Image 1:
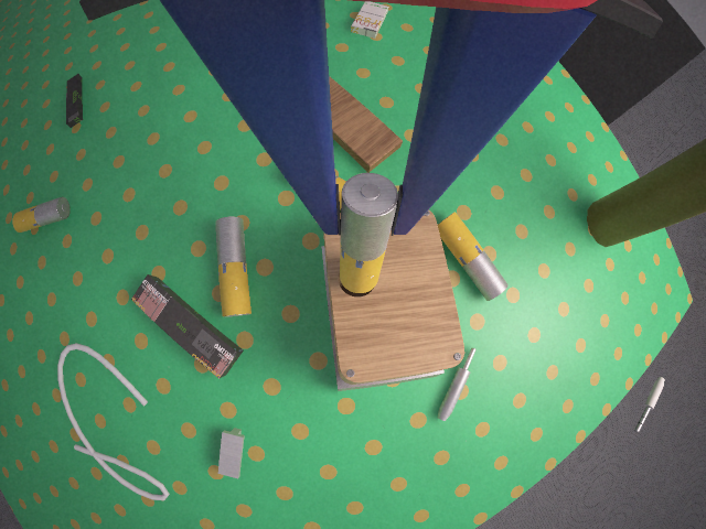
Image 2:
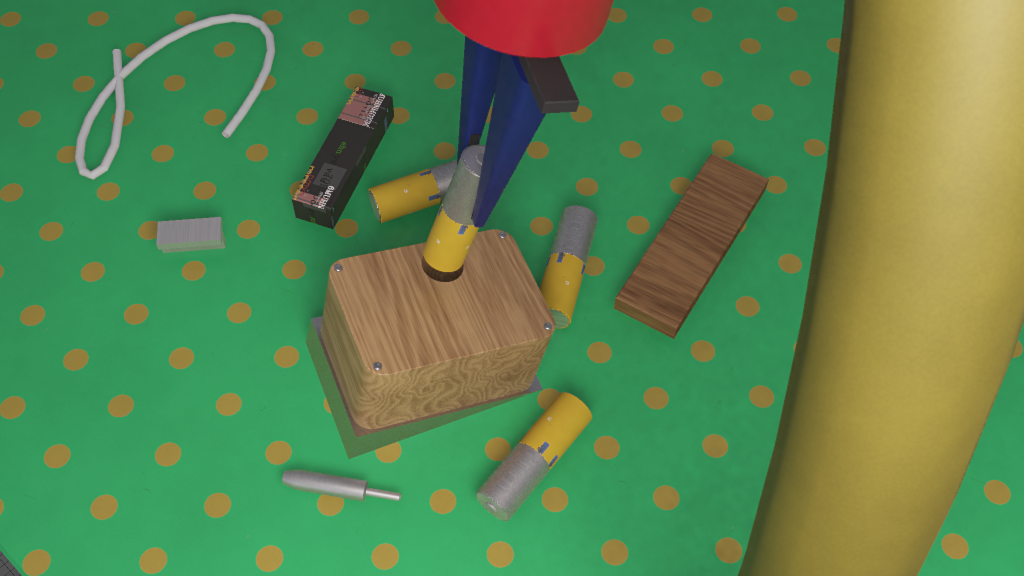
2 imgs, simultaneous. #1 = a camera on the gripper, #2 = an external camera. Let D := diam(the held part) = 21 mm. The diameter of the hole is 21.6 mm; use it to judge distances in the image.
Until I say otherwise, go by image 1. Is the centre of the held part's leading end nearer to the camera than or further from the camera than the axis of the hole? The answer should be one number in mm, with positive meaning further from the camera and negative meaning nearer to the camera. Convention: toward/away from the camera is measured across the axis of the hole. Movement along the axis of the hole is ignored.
-1.1

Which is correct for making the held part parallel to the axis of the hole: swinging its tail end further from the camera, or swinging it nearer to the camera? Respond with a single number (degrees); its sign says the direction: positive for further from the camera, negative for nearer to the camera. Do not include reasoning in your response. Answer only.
-6

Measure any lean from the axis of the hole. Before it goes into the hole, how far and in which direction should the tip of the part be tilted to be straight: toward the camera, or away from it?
6° away from the camera

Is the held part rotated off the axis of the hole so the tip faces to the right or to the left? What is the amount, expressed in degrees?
Right, 1°

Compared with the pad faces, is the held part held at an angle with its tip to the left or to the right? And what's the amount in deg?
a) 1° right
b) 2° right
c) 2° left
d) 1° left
c

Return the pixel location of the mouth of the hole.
(357, 278)

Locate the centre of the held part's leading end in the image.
(359, 275)

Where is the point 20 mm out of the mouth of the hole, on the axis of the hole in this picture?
(359, 265)

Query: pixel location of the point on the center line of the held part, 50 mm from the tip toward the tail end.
(366, 223)

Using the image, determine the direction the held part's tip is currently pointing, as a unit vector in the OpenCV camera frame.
[-0.04, 0.46, 0.89]

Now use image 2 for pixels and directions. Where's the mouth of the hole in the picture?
(442, 265)

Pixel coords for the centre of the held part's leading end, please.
(443, 255)

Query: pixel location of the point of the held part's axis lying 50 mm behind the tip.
(471, 189)

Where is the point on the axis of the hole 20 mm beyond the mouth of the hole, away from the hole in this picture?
(449, 240)

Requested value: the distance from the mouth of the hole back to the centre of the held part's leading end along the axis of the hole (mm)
8.3 mm

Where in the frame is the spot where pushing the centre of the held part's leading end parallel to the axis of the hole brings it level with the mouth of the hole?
(440, 266)

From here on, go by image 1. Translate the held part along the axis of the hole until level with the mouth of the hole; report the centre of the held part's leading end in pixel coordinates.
(358, 280)
